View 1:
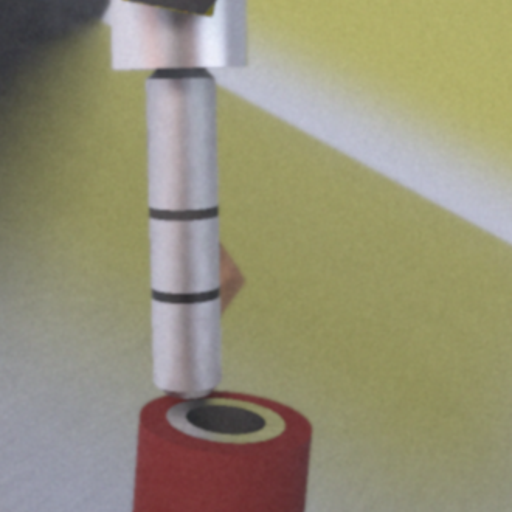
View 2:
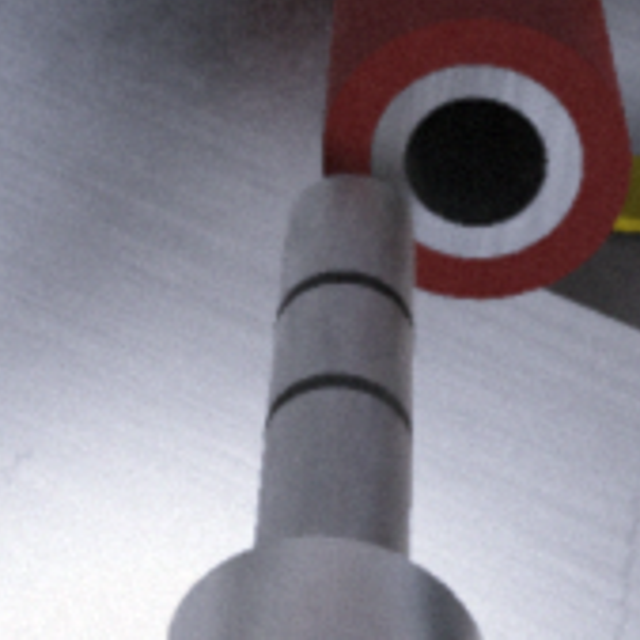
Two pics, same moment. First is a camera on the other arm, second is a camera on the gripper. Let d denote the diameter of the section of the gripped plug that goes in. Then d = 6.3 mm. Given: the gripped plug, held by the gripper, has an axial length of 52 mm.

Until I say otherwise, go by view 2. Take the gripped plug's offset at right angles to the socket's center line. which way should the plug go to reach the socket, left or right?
right
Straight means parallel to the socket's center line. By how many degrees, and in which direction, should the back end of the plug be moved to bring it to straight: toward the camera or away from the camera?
6°, toward the camera
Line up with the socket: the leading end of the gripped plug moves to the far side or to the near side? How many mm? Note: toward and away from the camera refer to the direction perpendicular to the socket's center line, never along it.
3.0 mm to the near side
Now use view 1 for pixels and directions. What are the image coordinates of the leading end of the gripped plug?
(187, 390)
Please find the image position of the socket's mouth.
(225, 419)
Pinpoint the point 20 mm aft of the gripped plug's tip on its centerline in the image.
(183, 178)
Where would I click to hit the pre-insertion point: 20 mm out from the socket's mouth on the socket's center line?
(244, 193)
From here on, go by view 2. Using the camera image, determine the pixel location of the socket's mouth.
(475, 162)
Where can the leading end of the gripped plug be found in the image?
(351, 219)
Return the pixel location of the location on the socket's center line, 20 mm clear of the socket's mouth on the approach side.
(488, 383)
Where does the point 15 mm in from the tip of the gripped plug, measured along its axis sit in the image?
(339, 412)
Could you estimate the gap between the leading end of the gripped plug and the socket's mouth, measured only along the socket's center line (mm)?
0.4
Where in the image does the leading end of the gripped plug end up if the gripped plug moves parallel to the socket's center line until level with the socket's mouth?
(351, 215)
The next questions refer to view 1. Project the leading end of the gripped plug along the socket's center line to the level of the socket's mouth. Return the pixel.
(187, 394)
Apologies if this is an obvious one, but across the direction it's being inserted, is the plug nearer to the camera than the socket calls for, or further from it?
further
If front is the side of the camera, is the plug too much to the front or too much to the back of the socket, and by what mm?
Too much to the back, 5.8 mm.
